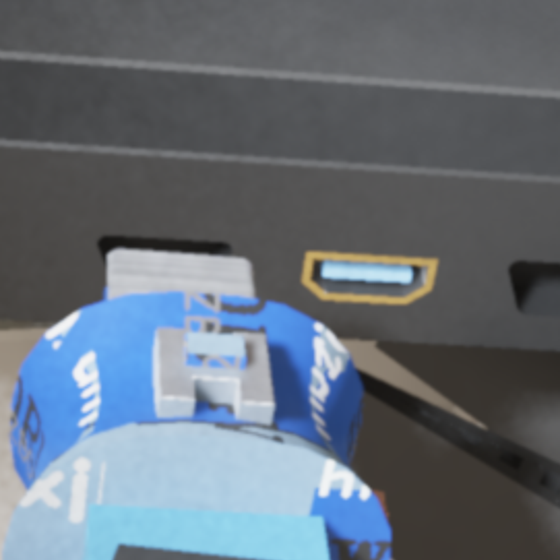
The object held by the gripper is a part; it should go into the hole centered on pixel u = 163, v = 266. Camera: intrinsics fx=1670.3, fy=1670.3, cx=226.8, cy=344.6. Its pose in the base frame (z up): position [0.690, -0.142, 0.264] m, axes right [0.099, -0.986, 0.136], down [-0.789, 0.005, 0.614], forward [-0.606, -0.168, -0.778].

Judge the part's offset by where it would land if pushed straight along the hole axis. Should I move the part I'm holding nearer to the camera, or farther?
I should move it farther.
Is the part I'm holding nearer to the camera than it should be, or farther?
It's nearer than it should be.
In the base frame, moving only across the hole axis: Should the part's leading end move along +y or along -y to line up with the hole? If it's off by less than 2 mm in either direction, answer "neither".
neither
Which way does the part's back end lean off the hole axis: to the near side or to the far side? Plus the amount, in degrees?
Far side, 0.6°
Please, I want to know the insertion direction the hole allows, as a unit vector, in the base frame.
[0.00, -0.10, -1.00]
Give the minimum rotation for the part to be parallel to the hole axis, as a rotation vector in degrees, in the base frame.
[-1, 1, 0]
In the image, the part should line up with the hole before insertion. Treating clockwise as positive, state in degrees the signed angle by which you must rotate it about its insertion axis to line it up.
-1.9°
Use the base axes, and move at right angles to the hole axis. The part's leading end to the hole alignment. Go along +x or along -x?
-x
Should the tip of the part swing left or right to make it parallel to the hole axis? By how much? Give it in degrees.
Right, 1.3°
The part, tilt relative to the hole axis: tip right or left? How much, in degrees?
Left, 1.3°
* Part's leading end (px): [177, 279]
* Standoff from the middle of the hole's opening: 22 mm
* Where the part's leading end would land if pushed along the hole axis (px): [174, 172]
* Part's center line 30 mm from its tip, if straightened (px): [181, 461]
